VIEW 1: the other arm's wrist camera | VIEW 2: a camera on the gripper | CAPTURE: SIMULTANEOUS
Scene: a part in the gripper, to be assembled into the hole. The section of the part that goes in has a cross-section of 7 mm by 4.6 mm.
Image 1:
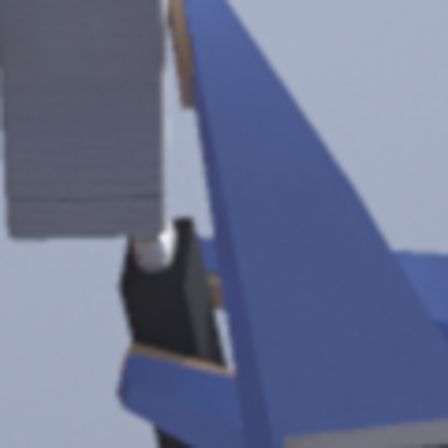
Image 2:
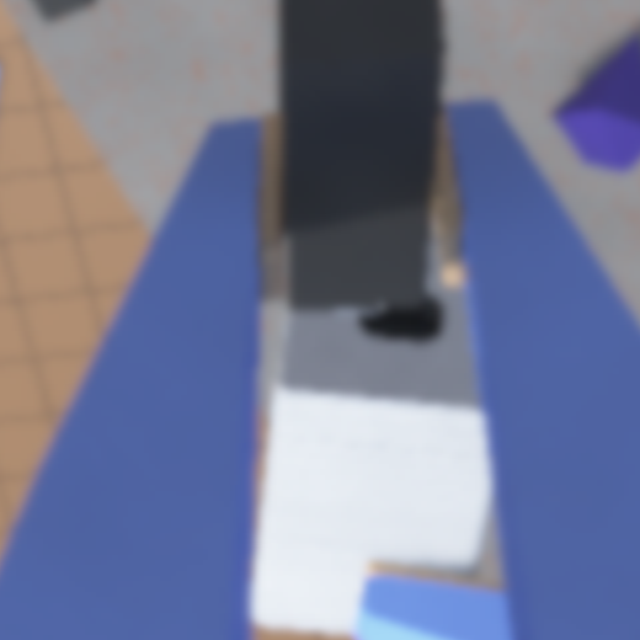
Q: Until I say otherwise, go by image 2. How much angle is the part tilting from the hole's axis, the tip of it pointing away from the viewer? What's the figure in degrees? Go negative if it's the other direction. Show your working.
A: If it were straight, the part would be seen about 39° from end-on
It's seen about 29° from end-on
Its back end leans 39 - 29 = 10° toward the viewer, so its tip points away from the viewer
Answer: 10
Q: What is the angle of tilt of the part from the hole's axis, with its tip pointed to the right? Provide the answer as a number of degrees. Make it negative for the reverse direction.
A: 3
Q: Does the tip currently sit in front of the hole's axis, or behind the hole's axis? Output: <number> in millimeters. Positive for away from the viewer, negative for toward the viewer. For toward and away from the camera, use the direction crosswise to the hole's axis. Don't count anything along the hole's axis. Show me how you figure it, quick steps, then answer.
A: Image 2: tip at (354, 289), hole at (401, 314)
Image 1: tip at (150, 224), hole at (92, 178)
Let g be the gap along the axis, d the offset away from image 2's camera, and s the offset to the right in image 2
s ≈ -4.7 mm
In image 2 it looks 1.5 mm out along the axis: 0.62 g + 0.79 d + 0.02 s = 1.5
In image 1 it looks 6.5 mm out along the axis: 0.77 g - 0.03 d + 0.64 s = 6.5
Solving: g = 12.1 mm, d = -7.4 mm
Answer: -7.4
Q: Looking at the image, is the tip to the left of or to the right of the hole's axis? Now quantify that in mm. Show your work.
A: Tip at (354, 289), hole at (401, 314)
Gap along the axis ≈ 12.1 mm
Pushed straight in, it lands at (343, 374)
Its miss has a component of 49.2 px to the left
Scale that way ≈ 10.39 px/mm
Offset = 49.2 / 10.39 = 4.7 mm
Answer: 4.7 mm left
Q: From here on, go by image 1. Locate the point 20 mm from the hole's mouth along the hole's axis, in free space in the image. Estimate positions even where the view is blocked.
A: (96, 299)
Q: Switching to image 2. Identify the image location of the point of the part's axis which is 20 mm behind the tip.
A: (357, 164)
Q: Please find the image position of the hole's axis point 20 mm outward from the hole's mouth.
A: (424, 172)
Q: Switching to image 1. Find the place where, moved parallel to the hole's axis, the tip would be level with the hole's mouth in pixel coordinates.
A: (149, 151)
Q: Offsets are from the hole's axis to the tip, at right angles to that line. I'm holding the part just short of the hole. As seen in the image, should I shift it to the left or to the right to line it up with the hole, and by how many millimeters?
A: To the left, 7.6 mm
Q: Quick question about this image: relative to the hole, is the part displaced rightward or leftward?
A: It's displaced rightward.
